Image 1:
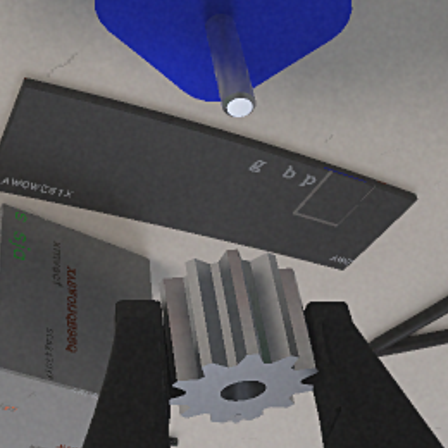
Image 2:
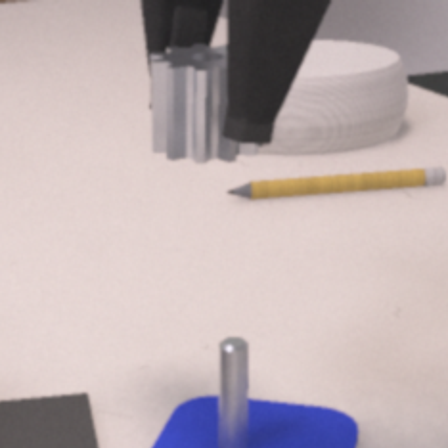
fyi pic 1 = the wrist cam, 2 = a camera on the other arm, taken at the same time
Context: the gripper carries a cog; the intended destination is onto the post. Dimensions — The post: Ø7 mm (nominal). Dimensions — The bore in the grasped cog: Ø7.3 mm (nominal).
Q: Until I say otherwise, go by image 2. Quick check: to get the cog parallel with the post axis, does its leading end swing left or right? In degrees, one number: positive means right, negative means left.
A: 1
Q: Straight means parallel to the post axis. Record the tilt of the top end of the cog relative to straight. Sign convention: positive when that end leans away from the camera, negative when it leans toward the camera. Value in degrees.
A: -2°
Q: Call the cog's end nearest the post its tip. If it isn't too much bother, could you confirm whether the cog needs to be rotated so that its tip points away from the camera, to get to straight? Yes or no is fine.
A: No
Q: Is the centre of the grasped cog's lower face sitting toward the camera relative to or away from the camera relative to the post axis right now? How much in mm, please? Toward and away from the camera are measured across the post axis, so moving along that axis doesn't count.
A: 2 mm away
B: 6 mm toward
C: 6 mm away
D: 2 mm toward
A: C
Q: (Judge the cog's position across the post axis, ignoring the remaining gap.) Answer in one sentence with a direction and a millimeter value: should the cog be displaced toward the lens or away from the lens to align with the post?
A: It should be displaced 6 mm toward the lens.
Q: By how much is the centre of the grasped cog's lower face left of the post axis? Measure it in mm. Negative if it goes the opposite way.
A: 6
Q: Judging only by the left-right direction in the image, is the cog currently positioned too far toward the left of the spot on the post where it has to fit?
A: Yes
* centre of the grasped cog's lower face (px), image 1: (225, 292)
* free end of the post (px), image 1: (239, 107)
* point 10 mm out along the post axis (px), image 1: (247, 142)
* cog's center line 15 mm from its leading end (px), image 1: (239, 372)
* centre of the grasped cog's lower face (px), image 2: (206, 146)
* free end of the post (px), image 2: (234, 341)
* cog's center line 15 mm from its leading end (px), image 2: (207, 73)
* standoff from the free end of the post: 43 mm
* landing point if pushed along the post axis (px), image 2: (207, 331)
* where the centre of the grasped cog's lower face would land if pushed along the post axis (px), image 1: (198, 114)
